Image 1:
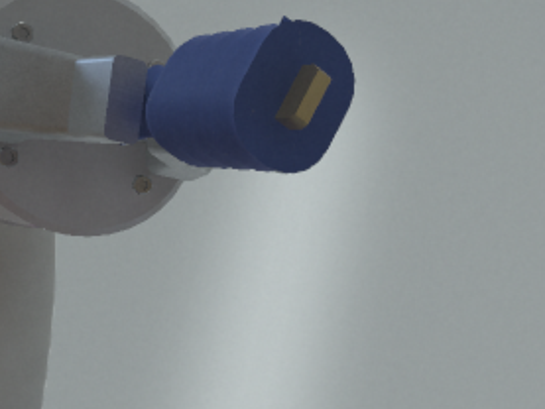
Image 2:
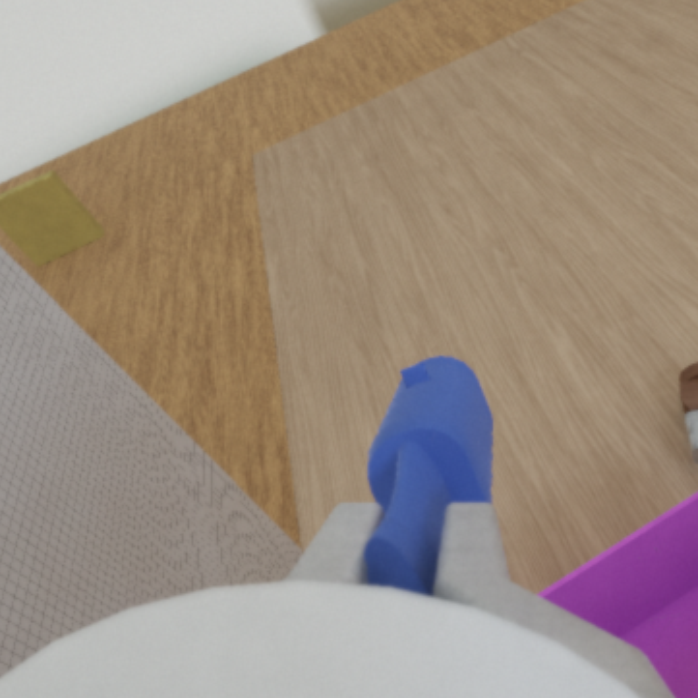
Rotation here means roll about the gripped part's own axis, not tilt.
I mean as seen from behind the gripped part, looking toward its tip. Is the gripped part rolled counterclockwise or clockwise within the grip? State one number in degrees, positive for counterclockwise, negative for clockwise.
20.6
